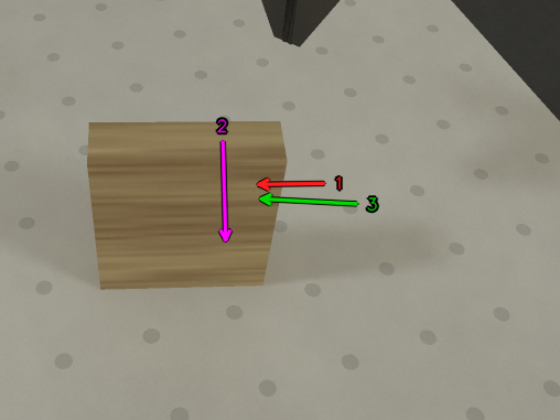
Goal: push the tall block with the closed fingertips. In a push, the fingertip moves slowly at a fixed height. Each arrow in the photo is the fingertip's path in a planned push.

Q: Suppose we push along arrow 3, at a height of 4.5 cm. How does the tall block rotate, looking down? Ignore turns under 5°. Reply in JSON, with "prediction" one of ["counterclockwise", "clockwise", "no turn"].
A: {"prediction": "no turn"}

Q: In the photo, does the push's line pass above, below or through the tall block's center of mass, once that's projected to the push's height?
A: Through it

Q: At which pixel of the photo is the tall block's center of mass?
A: (183, 211)

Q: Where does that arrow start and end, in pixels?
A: From (356, 203) to (261, 198)
